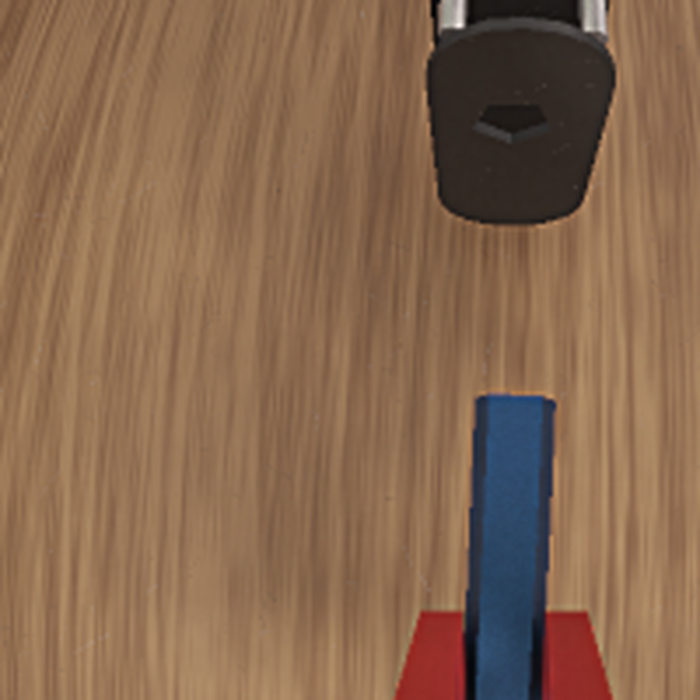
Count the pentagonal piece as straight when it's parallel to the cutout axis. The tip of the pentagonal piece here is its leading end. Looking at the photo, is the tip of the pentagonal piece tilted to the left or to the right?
To the right.
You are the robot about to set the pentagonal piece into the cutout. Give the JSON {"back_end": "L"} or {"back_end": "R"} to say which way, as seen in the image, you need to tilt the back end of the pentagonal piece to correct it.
{"back_end": "R"}
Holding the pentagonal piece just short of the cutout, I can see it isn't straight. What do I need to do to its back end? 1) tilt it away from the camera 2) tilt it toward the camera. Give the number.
2
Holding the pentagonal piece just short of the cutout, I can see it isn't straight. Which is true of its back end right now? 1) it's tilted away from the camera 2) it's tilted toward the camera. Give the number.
1
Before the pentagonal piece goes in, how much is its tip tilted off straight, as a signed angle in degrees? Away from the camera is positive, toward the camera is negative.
-6°
